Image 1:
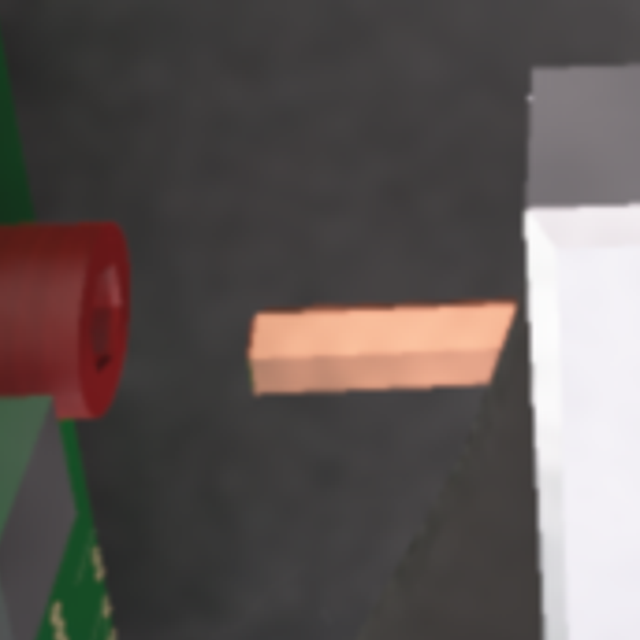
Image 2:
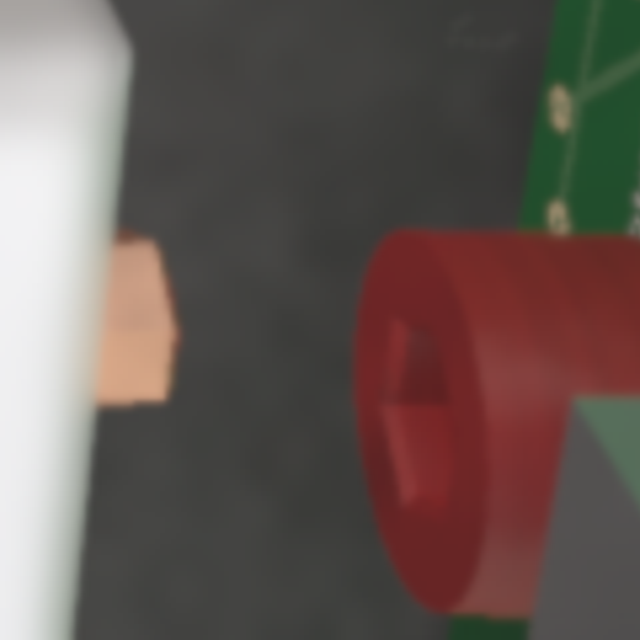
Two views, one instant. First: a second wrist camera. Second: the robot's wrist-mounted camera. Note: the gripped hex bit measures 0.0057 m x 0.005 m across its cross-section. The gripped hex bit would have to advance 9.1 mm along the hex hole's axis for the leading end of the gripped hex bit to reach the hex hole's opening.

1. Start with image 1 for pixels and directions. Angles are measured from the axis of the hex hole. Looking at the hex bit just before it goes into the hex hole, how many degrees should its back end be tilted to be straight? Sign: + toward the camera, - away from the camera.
-3°

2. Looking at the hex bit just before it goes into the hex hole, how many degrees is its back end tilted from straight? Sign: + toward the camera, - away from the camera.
+3°

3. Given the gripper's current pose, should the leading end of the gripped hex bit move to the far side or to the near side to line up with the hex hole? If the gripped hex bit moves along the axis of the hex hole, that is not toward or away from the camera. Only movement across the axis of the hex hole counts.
Near side

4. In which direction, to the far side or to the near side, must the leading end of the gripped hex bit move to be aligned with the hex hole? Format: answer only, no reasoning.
Near side

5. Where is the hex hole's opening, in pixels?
[105, 317]

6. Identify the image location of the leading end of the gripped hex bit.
[255, 350]

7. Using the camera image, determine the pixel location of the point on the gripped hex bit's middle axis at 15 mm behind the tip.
[480, 340]

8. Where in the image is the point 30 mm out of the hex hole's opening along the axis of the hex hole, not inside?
[568, 300]

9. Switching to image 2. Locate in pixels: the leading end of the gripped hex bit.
[156, 312]

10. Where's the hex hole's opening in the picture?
[417, 417]

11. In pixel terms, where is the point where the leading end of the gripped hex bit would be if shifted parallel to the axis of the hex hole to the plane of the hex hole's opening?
[429, 318]

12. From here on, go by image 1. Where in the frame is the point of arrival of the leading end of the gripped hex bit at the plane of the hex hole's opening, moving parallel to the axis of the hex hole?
[114, 355]
